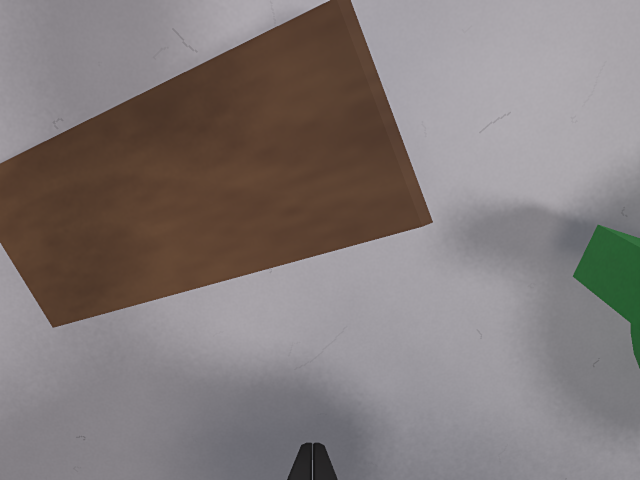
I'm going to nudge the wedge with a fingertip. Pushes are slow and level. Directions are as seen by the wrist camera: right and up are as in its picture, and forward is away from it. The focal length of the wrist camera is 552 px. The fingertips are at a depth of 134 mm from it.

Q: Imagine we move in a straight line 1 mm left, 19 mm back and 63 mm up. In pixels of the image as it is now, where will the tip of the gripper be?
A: (308, 178)

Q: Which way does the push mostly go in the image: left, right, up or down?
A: up

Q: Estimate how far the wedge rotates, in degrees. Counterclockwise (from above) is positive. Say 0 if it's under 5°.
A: 17

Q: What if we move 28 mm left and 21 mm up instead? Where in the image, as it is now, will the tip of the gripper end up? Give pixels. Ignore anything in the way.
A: (198, 361)

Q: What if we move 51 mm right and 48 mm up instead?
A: (521, 248)
